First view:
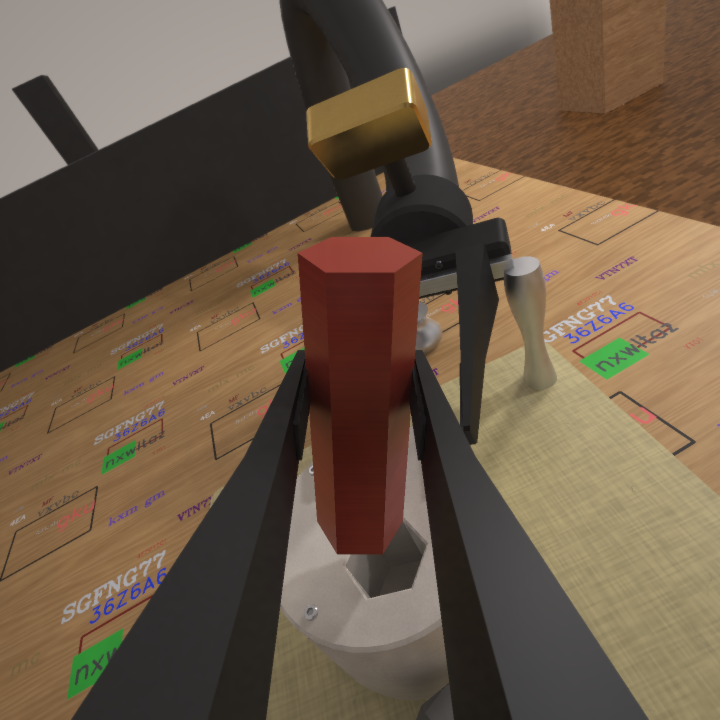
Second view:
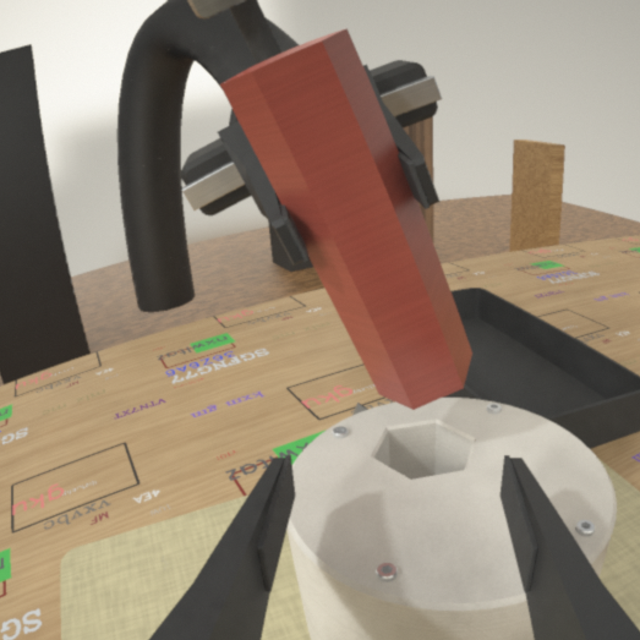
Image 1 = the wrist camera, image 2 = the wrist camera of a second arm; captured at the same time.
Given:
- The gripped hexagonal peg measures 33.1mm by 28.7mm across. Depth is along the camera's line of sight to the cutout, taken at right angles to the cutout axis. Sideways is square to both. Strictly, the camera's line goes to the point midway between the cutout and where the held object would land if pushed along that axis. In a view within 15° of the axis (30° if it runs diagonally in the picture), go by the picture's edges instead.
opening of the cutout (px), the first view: (384, 554)
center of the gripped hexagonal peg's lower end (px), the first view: (359, 521)
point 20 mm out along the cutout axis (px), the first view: (368, 530)
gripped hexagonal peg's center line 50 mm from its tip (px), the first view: (359, 420)
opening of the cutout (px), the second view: (424, 446)
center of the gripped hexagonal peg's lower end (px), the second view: (425, 373)
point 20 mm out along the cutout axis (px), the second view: (424, 396)
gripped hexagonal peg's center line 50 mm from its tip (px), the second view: (368, 241)
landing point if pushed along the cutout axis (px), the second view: (425, 445)
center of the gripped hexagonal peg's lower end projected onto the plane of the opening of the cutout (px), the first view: (383, 556)

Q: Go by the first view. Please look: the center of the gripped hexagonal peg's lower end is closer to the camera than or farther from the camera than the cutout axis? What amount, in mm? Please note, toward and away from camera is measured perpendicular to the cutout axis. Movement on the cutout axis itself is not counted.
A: closer, 0.2 mm

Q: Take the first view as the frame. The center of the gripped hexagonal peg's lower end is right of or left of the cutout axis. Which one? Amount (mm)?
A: left, 0.7 mm

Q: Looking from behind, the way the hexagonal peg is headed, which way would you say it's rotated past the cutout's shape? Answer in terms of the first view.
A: Clockwise.

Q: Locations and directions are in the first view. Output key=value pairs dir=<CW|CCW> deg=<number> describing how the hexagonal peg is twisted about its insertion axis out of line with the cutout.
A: dir=CW deg=2

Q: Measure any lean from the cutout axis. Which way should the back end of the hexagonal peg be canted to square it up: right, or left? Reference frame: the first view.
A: It should be canted left.

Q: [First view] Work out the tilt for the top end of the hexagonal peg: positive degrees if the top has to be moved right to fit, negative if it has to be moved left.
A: -21°

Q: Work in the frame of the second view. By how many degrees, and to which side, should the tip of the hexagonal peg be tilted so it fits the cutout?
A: 18° to the left

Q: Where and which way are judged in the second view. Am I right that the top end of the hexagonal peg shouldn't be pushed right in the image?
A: No

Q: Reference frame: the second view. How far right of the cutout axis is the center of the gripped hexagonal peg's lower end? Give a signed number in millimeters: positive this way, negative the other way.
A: 0.4
